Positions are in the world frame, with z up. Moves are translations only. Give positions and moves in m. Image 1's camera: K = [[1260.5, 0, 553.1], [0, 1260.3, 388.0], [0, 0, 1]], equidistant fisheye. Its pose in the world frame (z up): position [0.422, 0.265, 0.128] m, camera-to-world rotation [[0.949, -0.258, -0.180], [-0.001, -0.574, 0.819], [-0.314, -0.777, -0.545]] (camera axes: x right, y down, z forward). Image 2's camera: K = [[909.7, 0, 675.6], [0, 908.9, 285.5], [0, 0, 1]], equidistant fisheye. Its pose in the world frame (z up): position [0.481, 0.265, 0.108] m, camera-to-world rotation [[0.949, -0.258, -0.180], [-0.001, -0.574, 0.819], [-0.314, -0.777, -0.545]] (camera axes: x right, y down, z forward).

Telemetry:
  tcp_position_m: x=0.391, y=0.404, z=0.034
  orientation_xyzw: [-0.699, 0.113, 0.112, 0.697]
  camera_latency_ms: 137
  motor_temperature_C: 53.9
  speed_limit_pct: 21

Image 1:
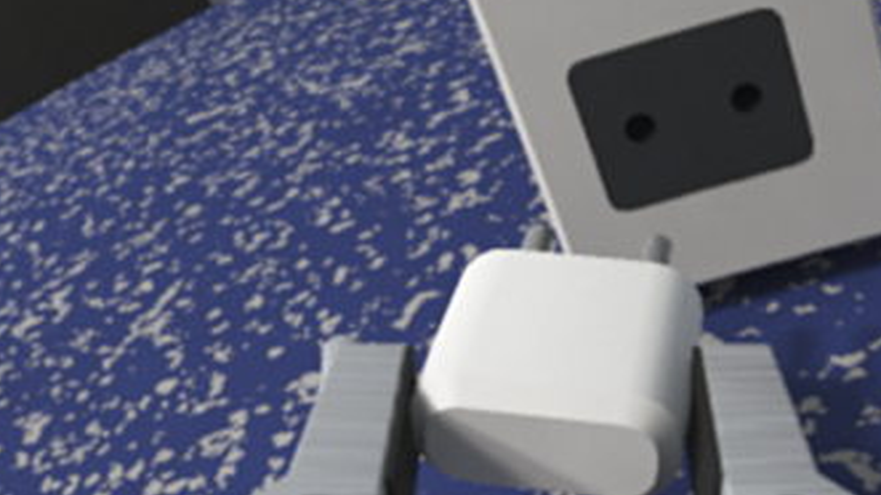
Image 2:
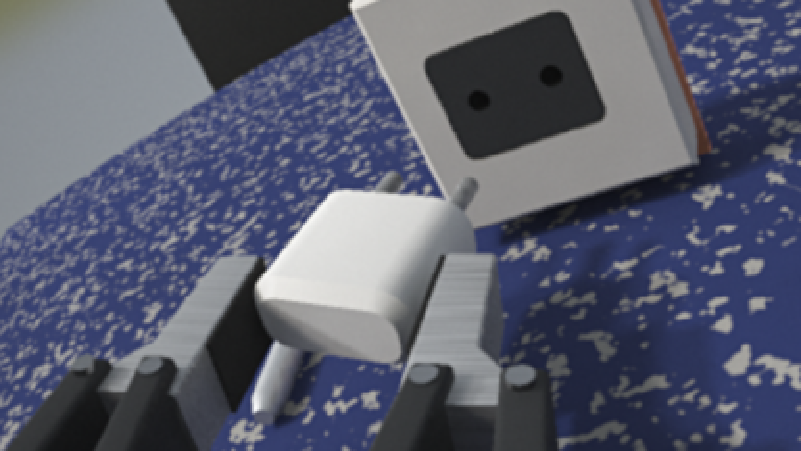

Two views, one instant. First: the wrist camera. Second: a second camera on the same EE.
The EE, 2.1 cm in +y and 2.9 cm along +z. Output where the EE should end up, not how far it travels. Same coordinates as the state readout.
x=0.391, y=0.425, z=0.063
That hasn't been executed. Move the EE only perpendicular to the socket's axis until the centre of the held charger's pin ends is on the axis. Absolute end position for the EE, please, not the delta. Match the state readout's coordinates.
x=0.411, y=0.404, z=0.041
